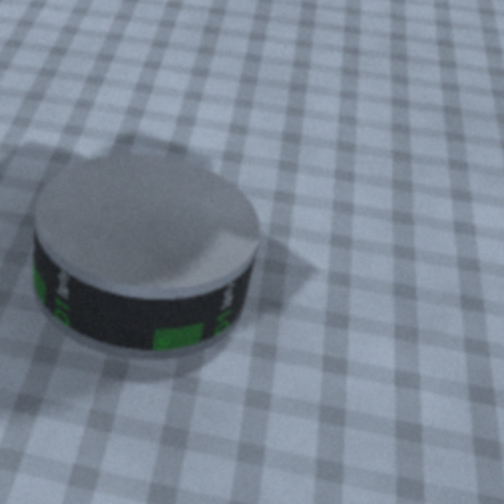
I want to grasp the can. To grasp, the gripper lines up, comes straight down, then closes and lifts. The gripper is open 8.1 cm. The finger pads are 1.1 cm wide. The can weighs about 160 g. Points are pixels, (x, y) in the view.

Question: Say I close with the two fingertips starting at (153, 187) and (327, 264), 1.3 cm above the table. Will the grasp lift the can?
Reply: No
